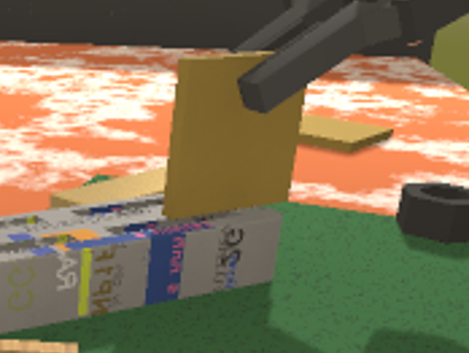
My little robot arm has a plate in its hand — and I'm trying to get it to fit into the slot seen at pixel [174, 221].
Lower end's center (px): (226, 208)
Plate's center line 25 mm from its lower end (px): (235, 142)
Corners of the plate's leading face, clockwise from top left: (161, 215), (276, 197), (288, 201), (172, 219)
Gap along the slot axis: 2 mm
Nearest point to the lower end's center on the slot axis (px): (175, 216)
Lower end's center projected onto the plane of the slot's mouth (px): (225, 212)

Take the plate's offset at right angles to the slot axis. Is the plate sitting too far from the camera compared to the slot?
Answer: Yes

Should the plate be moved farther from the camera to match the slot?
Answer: No
